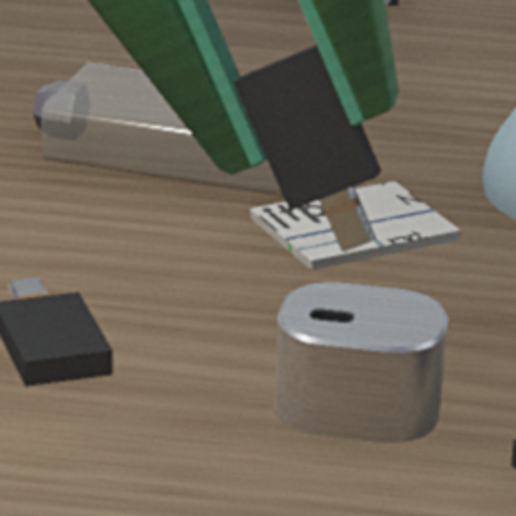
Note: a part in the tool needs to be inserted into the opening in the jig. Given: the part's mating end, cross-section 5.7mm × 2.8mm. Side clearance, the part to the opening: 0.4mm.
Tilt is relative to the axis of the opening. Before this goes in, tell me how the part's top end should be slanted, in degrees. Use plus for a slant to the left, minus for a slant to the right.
-26.6°

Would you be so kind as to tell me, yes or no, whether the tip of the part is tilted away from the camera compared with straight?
No

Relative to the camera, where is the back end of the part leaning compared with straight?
Away from the camera

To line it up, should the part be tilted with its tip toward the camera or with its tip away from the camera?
Tilt it 15.9° with its tip away from the camera.

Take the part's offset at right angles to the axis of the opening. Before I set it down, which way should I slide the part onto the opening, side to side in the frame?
Left

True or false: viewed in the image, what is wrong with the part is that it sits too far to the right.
True

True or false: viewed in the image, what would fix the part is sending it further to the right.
False
